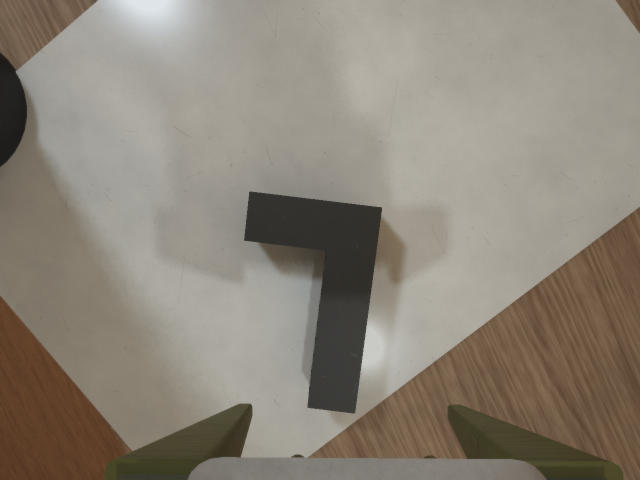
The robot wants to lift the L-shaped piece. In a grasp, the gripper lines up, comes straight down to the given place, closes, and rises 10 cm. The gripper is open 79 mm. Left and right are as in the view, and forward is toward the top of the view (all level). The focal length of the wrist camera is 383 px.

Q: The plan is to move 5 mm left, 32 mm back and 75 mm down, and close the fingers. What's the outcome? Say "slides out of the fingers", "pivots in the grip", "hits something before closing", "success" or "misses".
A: success
